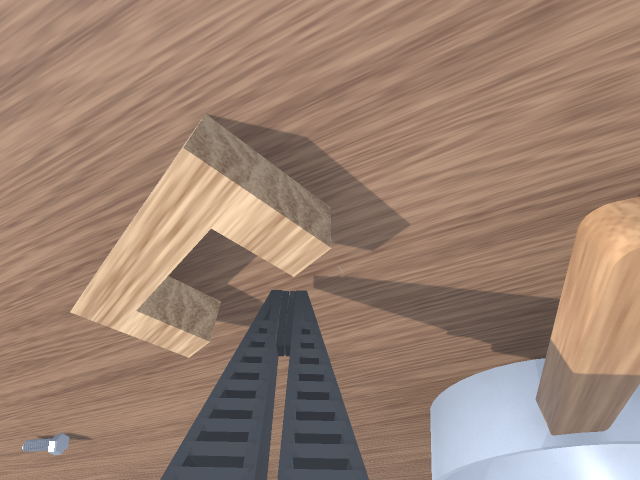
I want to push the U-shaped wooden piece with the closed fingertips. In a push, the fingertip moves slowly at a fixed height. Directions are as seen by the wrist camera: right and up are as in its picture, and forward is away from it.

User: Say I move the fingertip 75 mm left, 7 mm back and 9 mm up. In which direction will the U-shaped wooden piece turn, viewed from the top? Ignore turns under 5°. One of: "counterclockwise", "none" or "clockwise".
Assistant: clockwise
